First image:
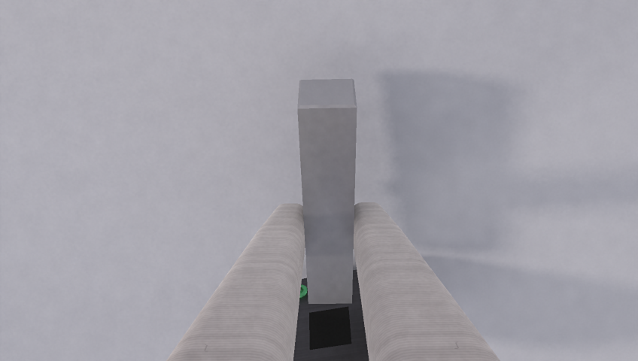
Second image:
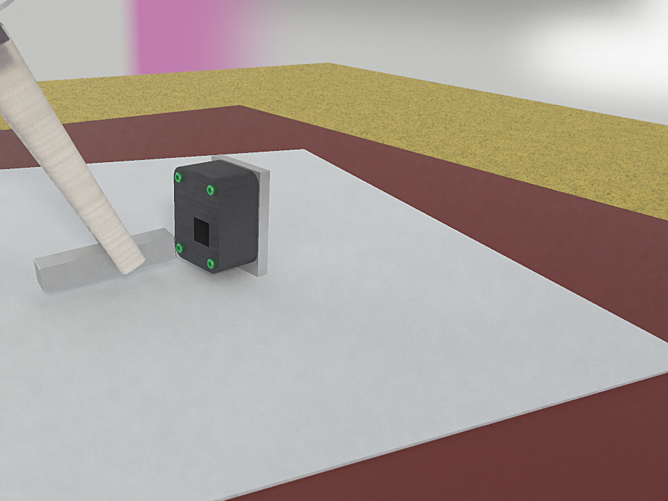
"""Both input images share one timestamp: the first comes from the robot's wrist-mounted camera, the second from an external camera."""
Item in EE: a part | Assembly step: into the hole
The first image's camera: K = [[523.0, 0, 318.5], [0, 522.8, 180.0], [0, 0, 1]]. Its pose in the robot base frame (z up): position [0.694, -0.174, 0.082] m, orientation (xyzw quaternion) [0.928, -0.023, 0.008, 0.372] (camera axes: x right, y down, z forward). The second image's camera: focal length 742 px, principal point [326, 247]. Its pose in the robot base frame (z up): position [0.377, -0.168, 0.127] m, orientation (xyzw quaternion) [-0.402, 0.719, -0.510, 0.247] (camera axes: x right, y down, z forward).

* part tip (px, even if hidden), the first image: [329, 287]
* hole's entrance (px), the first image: [329, 327]
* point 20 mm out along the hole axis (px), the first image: [313, 290]
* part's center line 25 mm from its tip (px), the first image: [328, 223]
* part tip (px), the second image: [171, 242]
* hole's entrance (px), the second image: [201, 232]
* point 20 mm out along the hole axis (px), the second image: [167, 240]
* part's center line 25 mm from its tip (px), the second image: [120, 255]
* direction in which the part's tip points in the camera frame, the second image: [0.84, -0.24, 0.49]
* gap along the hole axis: 15 mm
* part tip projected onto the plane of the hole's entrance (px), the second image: [197, 236]
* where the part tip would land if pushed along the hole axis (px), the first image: [340, 316]

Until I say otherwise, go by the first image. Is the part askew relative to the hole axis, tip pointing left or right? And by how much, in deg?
13 degrees left

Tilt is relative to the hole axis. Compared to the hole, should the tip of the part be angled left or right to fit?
Right.

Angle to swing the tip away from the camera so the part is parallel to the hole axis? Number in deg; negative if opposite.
2

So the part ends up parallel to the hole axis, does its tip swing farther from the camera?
yes

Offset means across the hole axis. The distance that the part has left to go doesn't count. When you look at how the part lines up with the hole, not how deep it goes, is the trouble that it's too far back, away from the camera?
Yes

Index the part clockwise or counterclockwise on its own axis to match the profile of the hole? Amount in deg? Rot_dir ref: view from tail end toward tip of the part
1 degree counterclockwise

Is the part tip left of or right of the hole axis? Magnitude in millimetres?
4 mm right

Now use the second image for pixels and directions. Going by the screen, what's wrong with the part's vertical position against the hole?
It's low

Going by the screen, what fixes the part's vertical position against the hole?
Bring it higher
